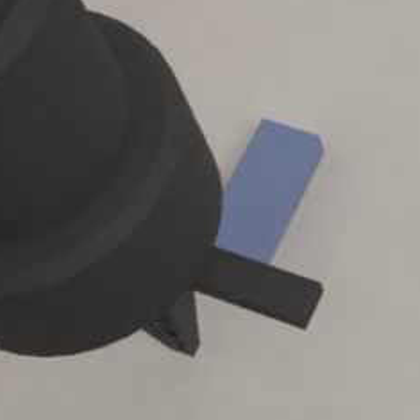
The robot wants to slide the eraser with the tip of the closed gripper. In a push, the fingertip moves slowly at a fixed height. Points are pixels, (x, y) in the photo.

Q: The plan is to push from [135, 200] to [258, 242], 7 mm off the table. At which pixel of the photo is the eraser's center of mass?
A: [260, 200]

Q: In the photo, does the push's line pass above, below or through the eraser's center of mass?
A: Below it

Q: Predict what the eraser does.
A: It slides, and turns counterclockwise by about 40° (seen from above).
